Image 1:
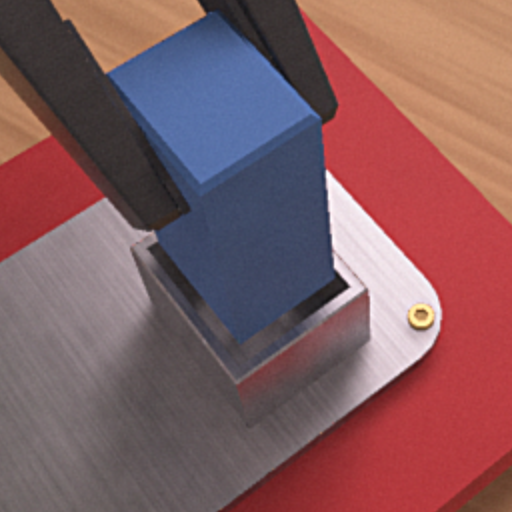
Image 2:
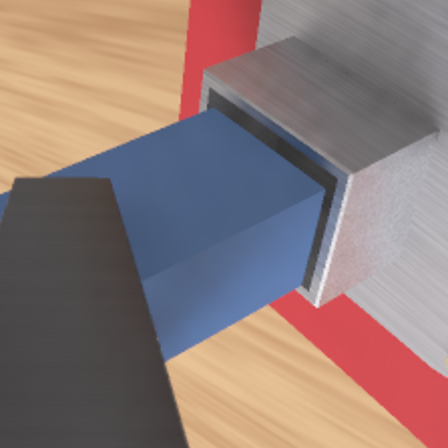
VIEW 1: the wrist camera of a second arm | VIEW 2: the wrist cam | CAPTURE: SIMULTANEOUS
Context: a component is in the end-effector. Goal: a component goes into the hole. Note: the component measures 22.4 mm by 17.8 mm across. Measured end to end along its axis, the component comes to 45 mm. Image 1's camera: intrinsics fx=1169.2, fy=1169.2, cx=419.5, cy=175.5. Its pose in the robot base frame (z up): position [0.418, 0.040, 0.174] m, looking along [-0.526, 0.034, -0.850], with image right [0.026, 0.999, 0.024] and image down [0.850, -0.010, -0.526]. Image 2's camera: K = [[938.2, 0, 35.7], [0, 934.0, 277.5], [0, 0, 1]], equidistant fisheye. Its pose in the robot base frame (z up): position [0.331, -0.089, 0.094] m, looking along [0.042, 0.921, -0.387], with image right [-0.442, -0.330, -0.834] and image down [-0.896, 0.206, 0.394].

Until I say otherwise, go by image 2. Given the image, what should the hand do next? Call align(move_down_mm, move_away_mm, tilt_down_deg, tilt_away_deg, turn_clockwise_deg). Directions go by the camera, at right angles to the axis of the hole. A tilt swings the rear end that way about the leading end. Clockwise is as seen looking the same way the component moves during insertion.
align(-0.8, 0.2, 0, 0, 0)
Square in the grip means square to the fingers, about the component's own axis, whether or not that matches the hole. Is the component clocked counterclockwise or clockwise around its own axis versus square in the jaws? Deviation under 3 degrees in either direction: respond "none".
none
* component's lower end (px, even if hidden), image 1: (246, 262)
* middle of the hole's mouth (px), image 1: (248, 267)
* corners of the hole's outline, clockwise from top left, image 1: (146, 248), (255, 177), (351, 286), (239, 366)
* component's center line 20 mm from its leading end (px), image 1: (231, 197)
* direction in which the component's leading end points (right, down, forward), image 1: [-0.02, 0.52, 0.85]
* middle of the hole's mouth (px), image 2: (260, 189)
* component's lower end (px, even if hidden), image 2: (262, 193)
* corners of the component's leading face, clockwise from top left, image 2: (221, 113), (324, 188), (302, 275), (209, 198)
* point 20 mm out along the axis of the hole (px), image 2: (152, 240)
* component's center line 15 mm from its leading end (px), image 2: (183, 231)
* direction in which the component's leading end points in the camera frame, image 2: [0.83, -0.39, 0.39]
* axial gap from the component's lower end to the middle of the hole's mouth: 0.0 cm
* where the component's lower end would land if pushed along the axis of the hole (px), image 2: (263, 193)
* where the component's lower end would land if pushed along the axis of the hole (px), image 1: (246, 262)
